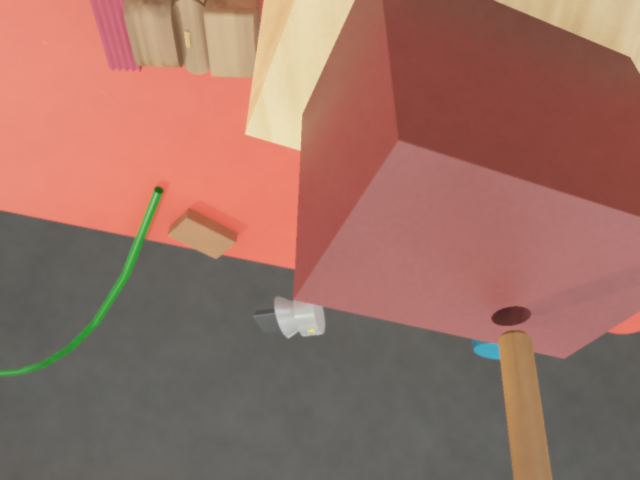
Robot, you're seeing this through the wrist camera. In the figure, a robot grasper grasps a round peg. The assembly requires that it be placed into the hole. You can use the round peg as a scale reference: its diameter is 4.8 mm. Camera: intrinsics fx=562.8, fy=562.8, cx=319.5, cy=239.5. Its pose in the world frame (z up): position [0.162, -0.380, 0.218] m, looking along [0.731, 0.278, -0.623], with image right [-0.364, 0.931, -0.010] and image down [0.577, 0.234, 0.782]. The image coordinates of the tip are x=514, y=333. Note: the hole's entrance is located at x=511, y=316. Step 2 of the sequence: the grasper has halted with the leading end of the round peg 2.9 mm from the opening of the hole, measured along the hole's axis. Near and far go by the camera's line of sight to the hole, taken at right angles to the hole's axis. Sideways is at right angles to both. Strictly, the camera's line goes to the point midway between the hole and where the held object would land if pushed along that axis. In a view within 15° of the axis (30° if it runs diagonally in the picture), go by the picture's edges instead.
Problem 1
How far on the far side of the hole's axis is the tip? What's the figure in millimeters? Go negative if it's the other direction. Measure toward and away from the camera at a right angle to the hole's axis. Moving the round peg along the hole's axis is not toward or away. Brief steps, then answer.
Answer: Tip at x=514, y=333, hole at x=511, y=316
Gap along the axis ≈ 2.9 mm
Pushed straight in, it lands at x=510, y=317
Its miss has a component of 0.6 px to the far side
Scale that way ≈ 3.21 px/mm
Offset = 0.6 / 3.21 = 0.2 mm
Answer: 0.2
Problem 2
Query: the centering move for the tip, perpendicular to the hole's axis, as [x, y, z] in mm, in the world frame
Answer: [-0.2, 0.0, 0.0]
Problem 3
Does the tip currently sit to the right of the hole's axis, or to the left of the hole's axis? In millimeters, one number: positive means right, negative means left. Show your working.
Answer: Tip at x=514, y=333, hole at x=511, y=316
Gap along the axis ≈ 2.9 mm
Pushed straight in, it lands at x=510, y=317
Its miss has a component of 1.1 px left
Scale that way ≈ 6.74 px/mm
Offset = 1.1 / 6.74 = 0.2 mm
Answer: -0.2
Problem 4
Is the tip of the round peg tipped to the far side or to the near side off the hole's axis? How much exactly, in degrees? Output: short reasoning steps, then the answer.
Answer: If it were straight, the round peg would be seen about 62° from end-on
It's seen about 68° from end-on
Its rear end leans 68 - 62 = 6° to the far side, so its tip points to the near side
Answer: 6 degrees to the near side
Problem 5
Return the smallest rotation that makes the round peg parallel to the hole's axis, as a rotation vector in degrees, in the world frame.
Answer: [0, -8, 0]
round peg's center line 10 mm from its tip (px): x=522, y=399
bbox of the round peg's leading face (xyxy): [502, 329, 525, 337]
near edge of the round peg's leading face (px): x=513, y=329
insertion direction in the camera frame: [0.01, -0.78, 0.62]
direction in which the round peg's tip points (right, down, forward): [0.06, -0.85, 0.52]
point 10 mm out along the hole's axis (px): x=525, y=376
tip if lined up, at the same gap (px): x=515, y=333
